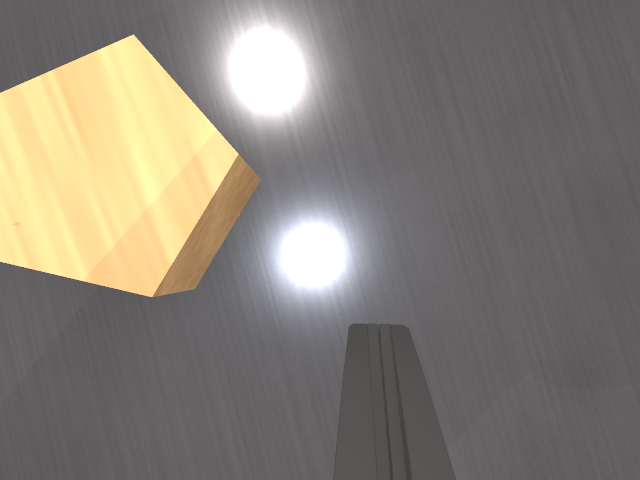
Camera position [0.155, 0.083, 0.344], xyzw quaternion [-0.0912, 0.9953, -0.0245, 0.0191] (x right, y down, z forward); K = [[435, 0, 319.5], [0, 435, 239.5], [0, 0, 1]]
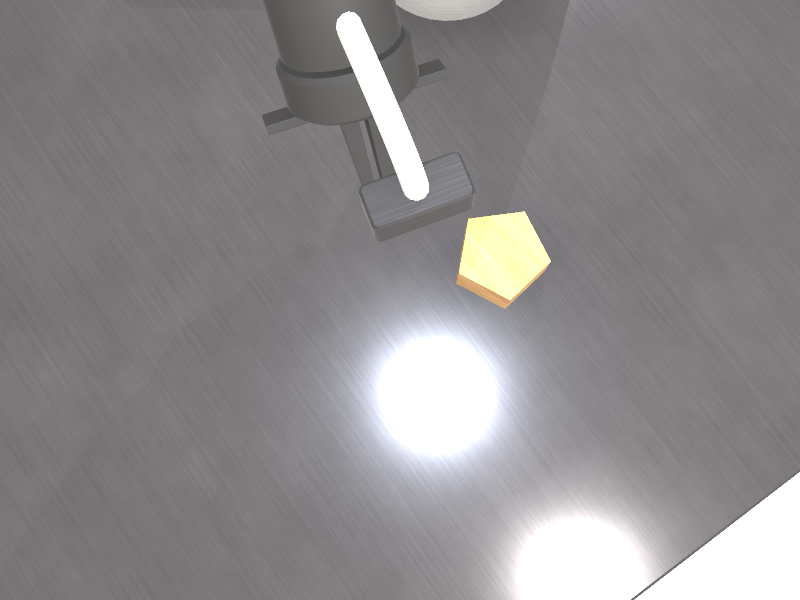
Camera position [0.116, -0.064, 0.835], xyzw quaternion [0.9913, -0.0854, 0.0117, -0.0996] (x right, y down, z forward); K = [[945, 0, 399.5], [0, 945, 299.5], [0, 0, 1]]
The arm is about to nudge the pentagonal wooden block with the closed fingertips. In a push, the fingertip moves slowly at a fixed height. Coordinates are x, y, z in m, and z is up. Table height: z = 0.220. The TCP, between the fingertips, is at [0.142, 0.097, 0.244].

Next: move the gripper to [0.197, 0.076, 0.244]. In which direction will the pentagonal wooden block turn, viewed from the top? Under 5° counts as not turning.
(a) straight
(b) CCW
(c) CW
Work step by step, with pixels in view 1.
The push goes from [377, 331] to [159, 199].
In view 1, it goes mostly left.
The center of mass is at [130, 180]. Projected to the push's height, it's at [111, 172].
The push's line passes through the center of mass.
Pushing left, through the center of mass, slides it with almost no turn.
Answer: a
